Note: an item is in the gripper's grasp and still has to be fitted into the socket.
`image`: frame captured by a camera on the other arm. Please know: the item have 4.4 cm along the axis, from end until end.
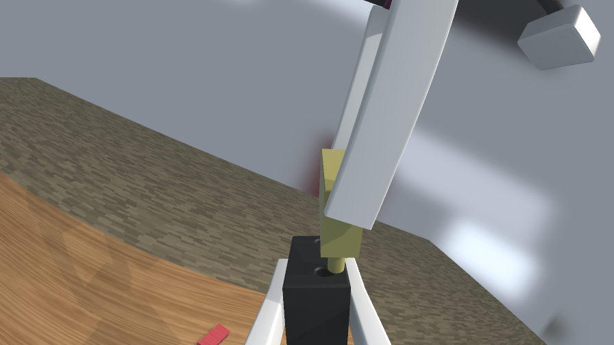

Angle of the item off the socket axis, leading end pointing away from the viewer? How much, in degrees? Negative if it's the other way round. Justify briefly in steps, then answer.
If it were straight, the item would be seen about 66° from end-on
It's seen about 55° from end-on
Its rear end leans 66 - 55 = 11° toward the viewer, so its leading end points away from the viewer
Answer: 11
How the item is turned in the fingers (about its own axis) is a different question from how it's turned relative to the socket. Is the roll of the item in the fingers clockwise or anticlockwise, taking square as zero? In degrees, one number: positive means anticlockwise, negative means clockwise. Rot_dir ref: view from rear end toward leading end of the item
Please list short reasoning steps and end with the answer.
Across its leading end, its midline runs from (326, 246) to (340, 246)
Square in the fingers, that would run from (326, 246) to (340, 246)
So it's rolled about 0°
Answer: 0
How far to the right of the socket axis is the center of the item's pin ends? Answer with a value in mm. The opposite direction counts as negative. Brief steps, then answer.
Leading end at (333, 246), socket at (324, 254)
Gap along the axis ≈ 4.4 mm
Pushed straight in, it lands at (333, 254)
Its miss has a component of 9.5 px to the right
Scale that way ≈ 1.93 px/mm
Offset = 9.5 / 1.93 = 4.9 mm
Answer: 4.9
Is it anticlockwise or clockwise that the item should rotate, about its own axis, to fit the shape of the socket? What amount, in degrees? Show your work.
Across its leading end, its midline runs from (326, 246) to (340, 246)
Matched to the socket, that would run from (326, 246) to (340, 246)
So it's rolled about 0°
Answer: 0°
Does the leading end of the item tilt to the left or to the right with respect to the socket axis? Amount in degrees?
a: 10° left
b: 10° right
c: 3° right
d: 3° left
d
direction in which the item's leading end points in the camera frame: [-0.02, 0.94, 0.35]
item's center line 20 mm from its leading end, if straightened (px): (333, 209)
